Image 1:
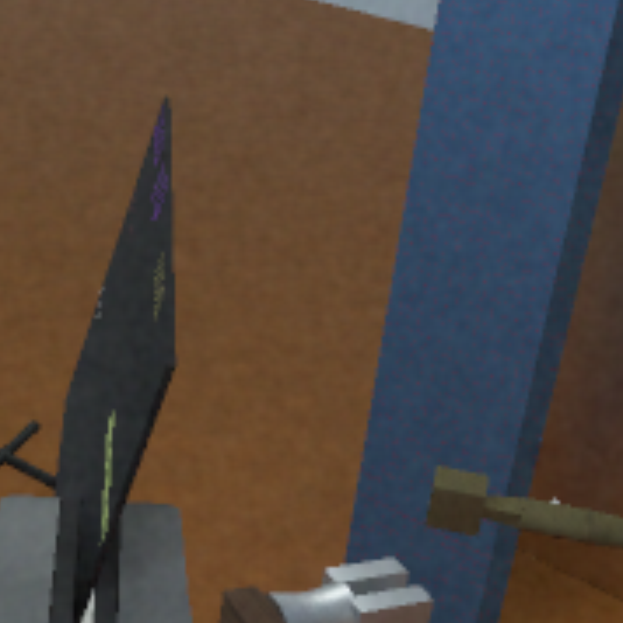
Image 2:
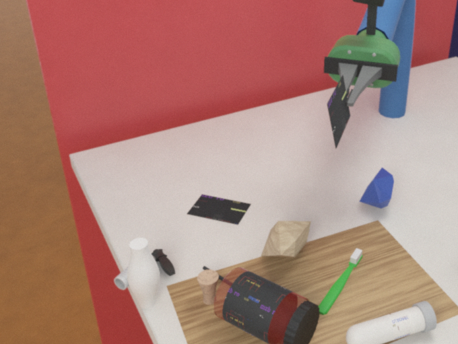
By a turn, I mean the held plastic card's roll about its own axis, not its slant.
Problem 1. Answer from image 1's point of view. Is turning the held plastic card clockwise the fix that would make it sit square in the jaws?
no
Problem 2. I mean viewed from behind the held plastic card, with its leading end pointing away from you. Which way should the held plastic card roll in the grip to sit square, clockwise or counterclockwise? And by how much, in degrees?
counterclockwise, 13°
